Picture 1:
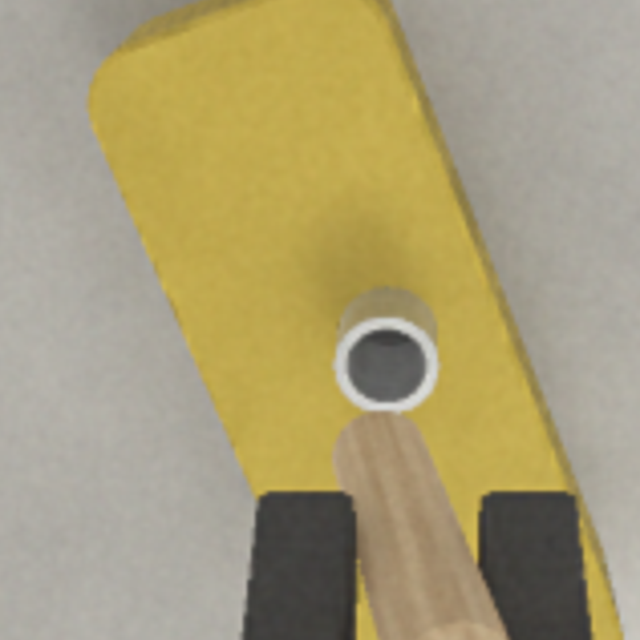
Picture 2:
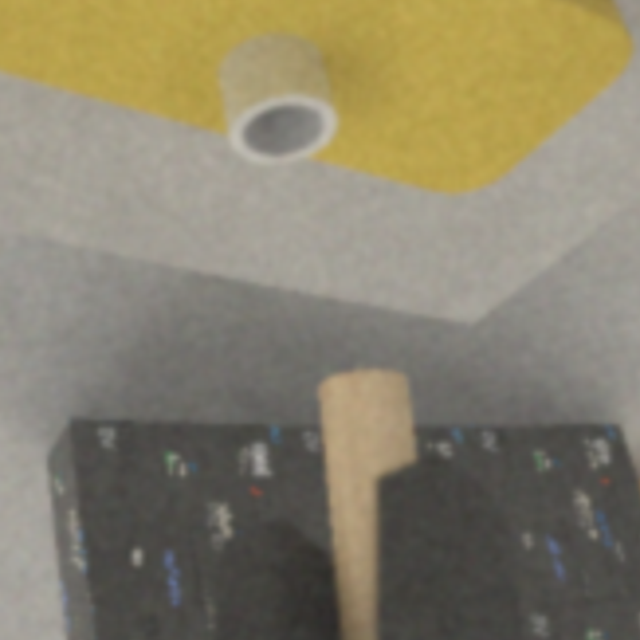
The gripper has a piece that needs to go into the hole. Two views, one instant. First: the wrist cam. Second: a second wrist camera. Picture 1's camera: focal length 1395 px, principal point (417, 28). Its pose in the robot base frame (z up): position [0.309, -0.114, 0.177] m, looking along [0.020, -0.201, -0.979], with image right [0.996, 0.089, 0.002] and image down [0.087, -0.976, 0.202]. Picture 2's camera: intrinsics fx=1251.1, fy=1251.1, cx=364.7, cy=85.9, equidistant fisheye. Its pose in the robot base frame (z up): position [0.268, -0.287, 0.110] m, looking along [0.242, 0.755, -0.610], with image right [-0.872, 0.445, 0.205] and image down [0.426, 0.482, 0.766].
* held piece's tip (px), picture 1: (379, 454)
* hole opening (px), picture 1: (386, 366)
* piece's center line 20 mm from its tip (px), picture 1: (415, 561)
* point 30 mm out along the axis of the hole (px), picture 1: (380, 505)
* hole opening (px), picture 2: (283, 130)
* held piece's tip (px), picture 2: (363, 383)
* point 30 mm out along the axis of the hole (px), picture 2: (335, 372)
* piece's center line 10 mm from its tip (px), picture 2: (373, 478)
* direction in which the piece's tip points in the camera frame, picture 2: [-0.10, -0.86, 0.49]
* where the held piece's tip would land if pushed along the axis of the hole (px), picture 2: (309, 149)
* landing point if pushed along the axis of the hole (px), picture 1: (385, 324)
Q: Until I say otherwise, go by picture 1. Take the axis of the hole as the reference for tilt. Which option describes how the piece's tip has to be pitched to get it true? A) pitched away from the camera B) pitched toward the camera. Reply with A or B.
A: B
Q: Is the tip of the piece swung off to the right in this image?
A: No.
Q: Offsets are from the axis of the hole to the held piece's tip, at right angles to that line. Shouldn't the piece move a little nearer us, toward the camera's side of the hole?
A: No
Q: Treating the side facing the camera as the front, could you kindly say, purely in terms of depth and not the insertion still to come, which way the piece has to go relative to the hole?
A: Toward the back
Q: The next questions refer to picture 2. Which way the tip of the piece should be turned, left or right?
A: It should be turned to the left.
